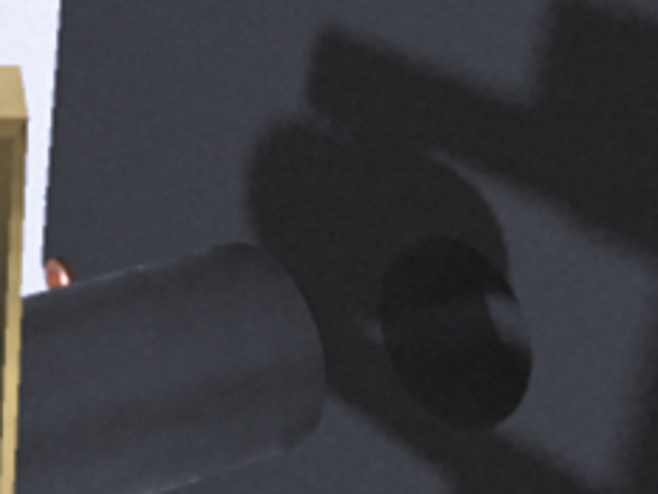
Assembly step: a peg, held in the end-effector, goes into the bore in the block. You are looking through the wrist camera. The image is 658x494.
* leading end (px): [271, 341]
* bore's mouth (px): [450, 333]
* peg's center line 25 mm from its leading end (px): [59, 403]
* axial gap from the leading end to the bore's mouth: 29.8 mm
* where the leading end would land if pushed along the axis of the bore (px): [480, 280]

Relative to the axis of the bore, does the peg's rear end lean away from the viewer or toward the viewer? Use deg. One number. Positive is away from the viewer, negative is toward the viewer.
3

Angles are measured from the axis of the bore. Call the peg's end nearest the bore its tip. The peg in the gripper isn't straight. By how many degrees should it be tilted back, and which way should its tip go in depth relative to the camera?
3°, tip away from the camera

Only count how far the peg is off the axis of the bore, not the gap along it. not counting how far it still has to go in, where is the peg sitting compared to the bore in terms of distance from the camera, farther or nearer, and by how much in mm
nearer, 7.1 mm

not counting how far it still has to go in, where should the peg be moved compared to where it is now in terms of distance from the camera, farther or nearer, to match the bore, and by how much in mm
farther, 7.1 mm
